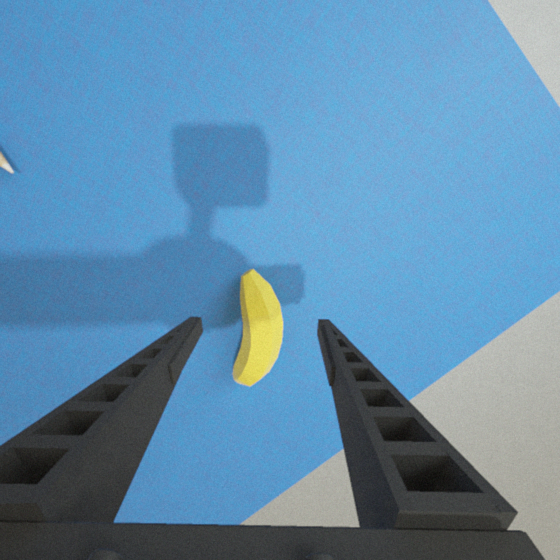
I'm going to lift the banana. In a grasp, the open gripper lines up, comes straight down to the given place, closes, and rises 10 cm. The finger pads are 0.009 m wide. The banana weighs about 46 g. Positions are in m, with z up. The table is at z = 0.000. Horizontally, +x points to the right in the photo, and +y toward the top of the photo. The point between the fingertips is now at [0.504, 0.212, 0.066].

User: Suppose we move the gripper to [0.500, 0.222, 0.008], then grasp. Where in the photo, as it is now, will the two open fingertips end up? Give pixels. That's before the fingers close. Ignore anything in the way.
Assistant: [220, 269] and [302, 270]

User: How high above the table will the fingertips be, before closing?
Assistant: 0.008 m

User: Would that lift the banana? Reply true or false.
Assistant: false

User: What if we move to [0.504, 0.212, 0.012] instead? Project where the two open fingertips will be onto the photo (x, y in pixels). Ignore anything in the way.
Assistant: [225, 284] and [307, 286]

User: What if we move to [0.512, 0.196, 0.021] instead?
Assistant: [236, 309] and [319, 311]

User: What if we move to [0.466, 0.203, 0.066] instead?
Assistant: [134, 338] and [245, 340]
